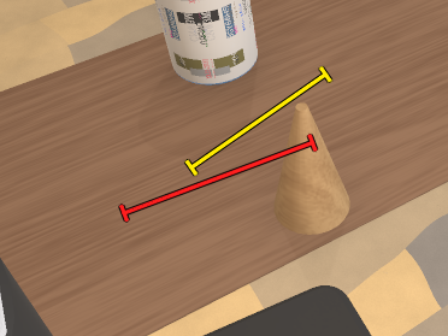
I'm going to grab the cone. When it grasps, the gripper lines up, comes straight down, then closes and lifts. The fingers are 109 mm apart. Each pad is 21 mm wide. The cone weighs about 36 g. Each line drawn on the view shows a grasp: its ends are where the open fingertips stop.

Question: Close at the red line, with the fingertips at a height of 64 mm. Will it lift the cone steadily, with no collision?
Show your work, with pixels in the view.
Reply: Open fingertips: (124, 213) and (312, 142)
Way in: a finger hits the cone at (306, 109).
Answer: No.
